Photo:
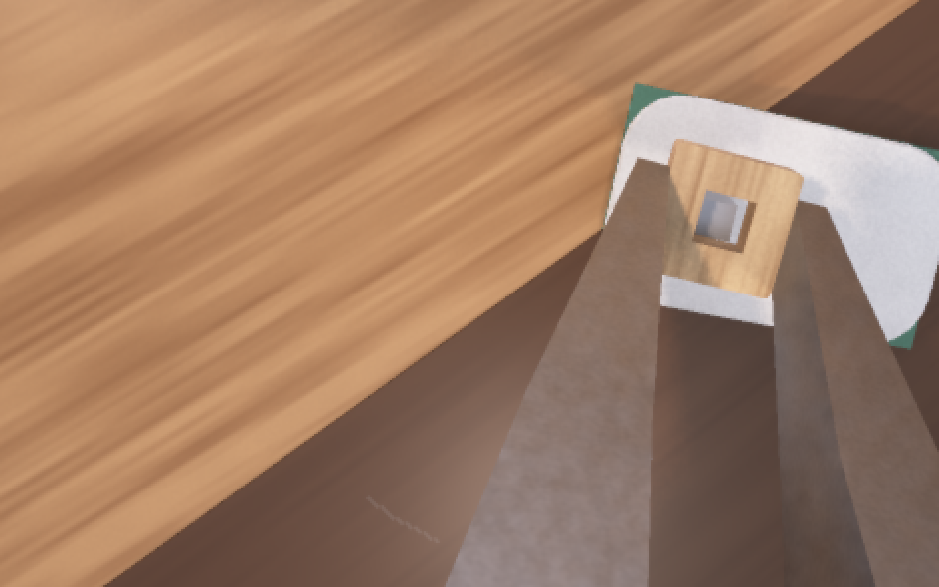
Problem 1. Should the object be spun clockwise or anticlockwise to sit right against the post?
anticlockwise
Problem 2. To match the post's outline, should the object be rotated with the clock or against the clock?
against
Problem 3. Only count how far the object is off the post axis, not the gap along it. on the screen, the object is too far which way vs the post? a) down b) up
b
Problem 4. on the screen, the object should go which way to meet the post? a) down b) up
a
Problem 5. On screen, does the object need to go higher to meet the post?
No
